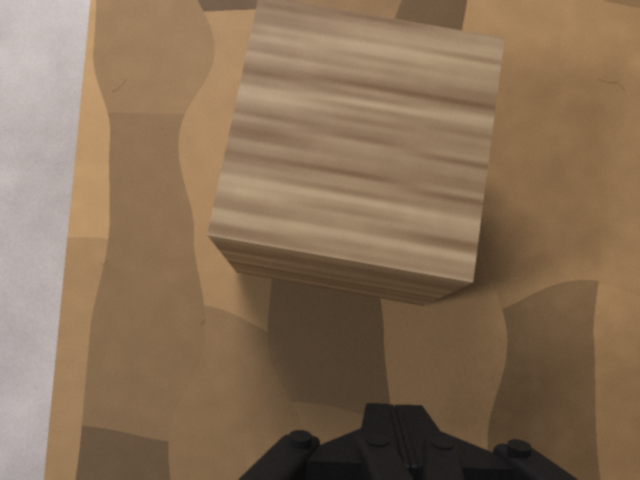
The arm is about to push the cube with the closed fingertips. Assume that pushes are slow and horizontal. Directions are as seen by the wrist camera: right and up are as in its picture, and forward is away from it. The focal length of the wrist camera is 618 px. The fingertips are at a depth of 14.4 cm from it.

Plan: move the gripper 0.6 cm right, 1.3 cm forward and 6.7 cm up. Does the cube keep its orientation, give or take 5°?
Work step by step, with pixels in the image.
The push goes from [391, 437] to [409, 158].
In the image, it goes mostly up.
The center of mass is at [351, 171]. Projected to the push's height, it's at [356, 150].
The push's line passes right of the center of mass.
Pushing up, right of the center of mass, turns it counterclockwise.
Answer: No.

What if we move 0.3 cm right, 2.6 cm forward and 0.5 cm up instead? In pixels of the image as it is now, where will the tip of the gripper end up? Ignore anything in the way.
[391, 389]

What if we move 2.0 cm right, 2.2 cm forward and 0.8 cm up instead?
[456, 381]
